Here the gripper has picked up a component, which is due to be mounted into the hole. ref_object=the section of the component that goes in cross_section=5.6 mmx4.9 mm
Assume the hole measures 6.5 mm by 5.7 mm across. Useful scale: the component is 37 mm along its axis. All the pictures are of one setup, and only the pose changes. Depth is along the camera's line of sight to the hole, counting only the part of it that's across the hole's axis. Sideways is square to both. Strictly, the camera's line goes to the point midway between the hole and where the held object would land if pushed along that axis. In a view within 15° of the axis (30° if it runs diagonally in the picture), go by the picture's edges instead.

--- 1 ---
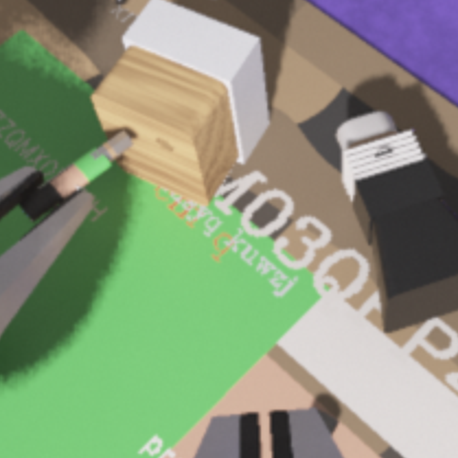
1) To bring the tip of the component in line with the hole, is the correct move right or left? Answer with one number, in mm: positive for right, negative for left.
+10
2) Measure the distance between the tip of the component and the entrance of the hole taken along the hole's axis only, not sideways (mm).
3

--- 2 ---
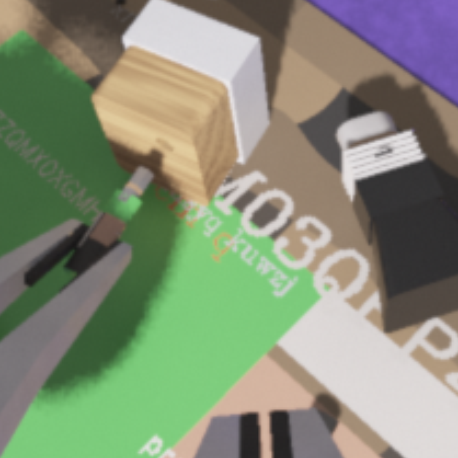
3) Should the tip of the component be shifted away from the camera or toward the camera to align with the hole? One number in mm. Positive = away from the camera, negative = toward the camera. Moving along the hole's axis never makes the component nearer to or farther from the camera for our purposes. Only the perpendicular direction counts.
0
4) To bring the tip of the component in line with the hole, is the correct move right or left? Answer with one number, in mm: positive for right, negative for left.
0
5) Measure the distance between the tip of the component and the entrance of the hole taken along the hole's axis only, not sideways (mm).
11

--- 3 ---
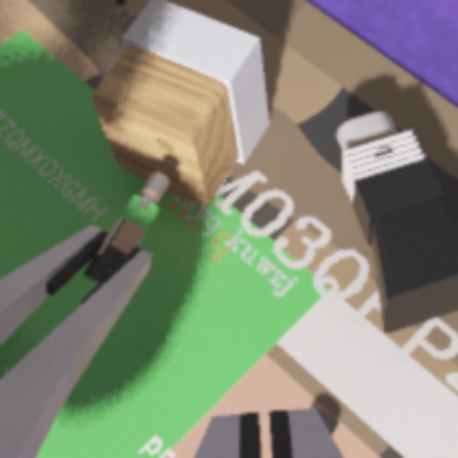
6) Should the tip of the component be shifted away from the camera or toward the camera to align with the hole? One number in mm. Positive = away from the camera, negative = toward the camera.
+3
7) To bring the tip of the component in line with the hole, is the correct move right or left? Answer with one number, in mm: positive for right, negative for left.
-5
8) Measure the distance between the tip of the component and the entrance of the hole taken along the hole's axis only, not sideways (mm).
10

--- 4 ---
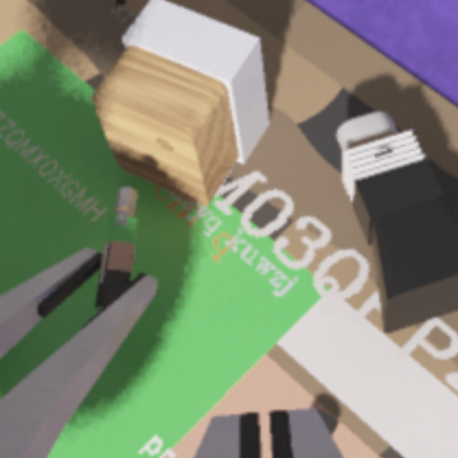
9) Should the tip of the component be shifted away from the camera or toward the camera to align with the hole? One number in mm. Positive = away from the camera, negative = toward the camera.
-1
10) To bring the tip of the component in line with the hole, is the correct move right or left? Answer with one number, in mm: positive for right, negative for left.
+1
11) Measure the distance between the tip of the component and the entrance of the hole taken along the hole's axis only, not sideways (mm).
18

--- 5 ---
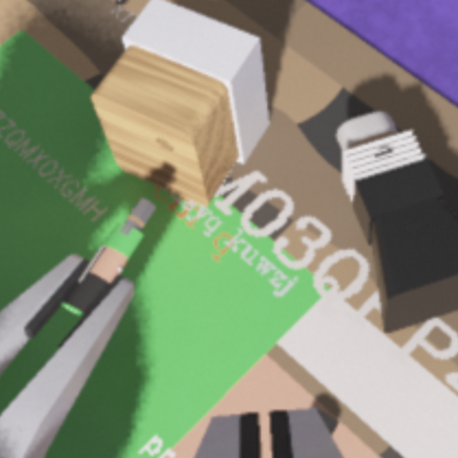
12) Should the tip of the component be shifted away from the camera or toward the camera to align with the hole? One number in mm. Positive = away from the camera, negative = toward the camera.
+3
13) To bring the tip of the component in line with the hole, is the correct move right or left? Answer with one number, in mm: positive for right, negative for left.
-6
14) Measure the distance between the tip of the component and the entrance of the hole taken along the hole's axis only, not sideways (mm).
20
